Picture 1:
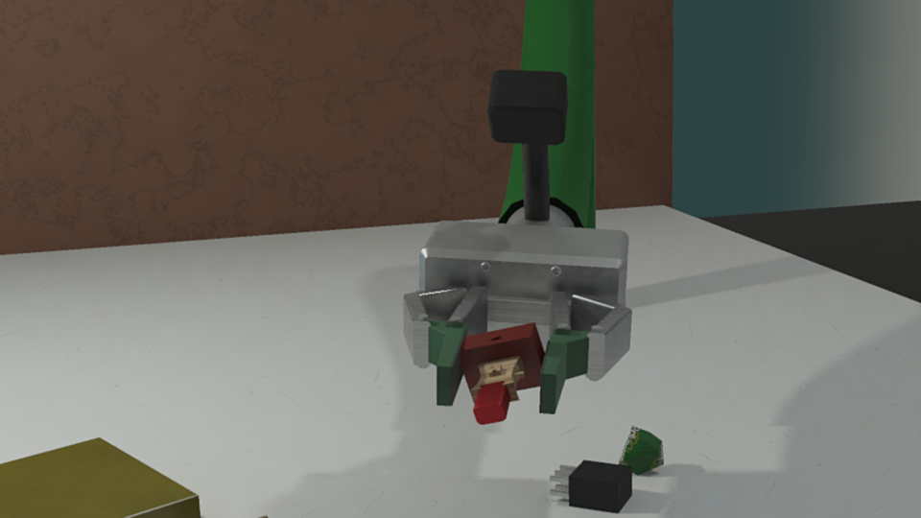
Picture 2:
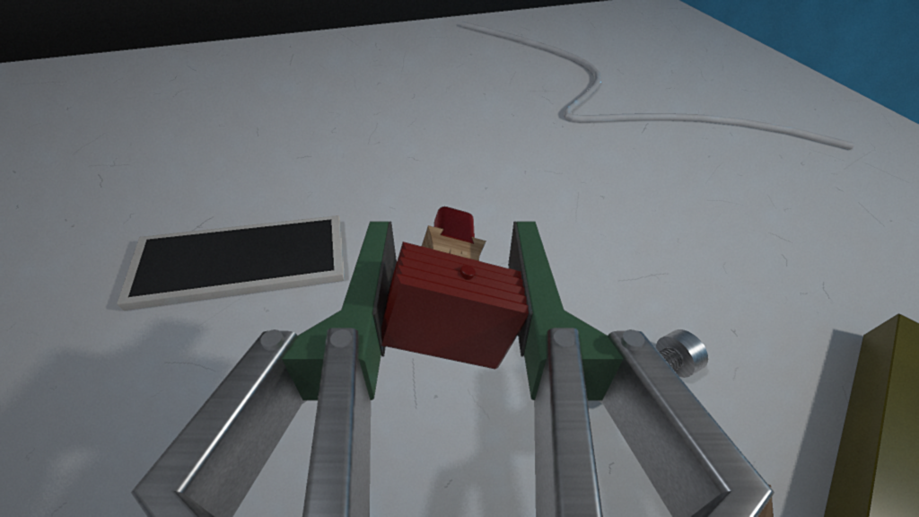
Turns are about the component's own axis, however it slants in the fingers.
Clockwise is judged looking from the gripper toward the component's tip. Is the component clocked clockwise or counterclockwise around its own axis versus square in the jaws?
clockwise
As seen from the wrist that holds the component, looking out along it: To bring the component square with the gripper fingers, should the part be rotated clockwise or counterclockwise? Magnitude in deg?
counterclockwise, 17°
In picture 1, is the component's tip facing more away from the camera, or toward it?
toward
